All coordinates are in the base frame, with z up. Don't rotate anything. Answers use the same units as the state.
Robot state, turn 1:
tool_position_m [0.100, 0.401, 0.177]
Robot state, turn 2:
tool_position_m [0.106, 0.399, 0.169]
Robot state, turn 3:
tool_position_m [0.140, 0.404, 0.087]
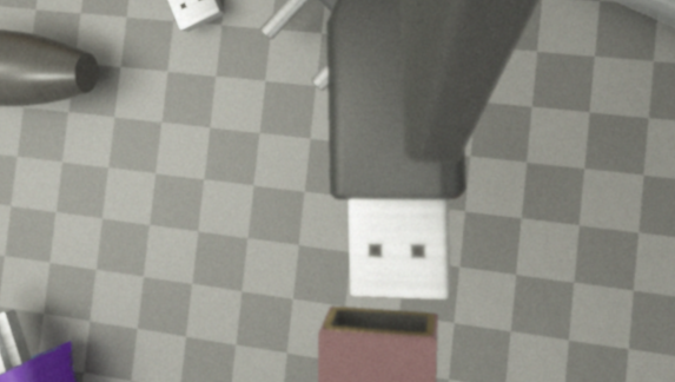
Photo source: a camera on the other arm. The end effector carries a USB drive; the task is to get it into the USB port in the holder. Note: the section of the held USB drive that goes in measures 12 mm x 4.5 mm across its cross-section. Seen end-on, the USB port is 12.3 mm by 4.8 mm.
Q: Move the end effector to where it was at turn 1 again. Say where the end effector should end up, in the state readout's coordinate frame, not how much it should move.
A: [0.100, 0.401, 0.177]
